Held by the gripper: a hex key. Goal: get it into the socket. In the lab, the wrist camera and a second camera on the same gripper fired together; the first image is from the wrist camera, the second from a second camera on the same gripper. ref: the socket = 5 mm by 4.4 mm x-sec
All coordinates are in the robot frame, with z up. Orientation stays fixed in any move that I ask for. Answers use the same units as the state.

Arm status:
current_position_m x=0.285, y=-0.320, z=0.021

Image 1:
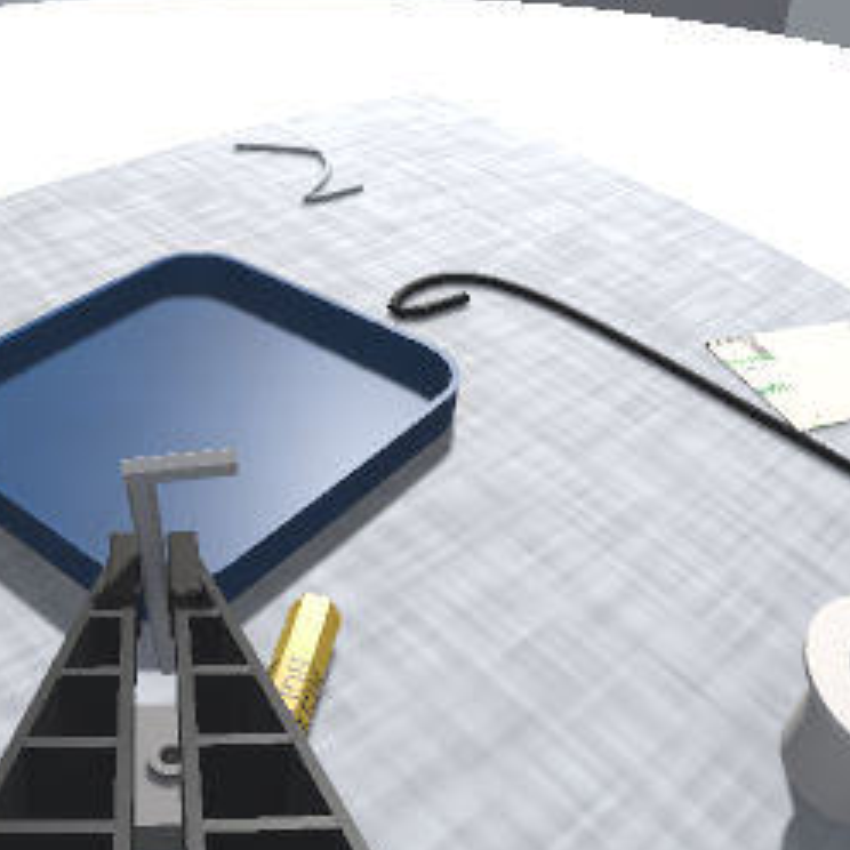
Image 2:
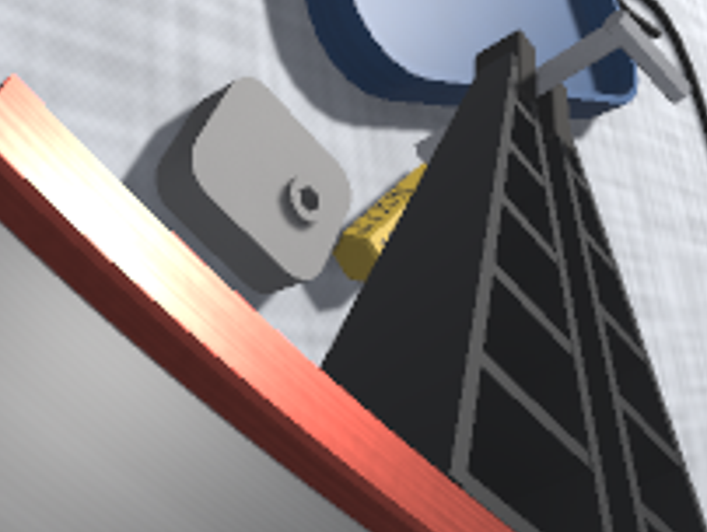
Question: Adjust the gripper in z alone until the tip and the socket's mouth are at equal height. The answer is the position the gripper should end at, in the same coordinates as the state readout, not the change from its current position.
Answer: x=0.285, y=-0.320, z=-0.007
